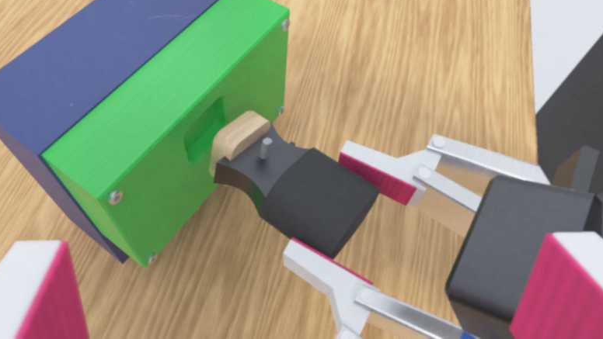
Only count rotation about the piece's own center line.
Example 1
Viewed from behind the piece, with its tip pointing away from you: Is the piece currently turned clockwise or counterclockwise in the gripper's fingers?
Clockwise

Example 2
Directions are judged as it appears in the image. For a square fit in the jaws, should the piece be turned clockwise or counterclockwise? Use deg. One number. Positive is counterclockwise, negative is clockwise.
22

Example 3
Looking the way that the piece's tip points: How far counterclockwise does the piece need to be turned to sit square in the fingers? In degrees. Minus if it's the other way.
22
